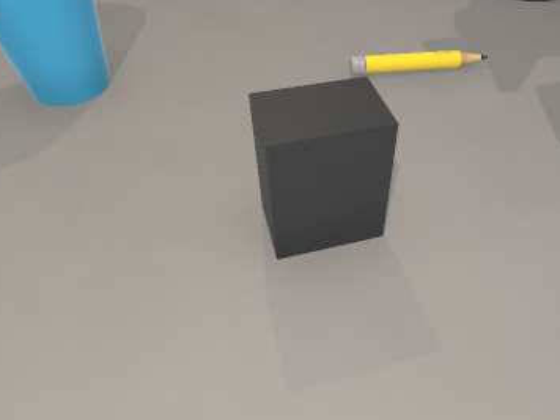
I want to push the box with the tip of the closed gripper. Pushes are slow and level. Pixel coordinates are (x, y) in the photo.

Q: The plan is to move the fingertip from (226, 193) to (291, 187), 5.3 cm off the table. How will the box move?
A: It slides, and turns counterclockwise by about 25° (seen from above).
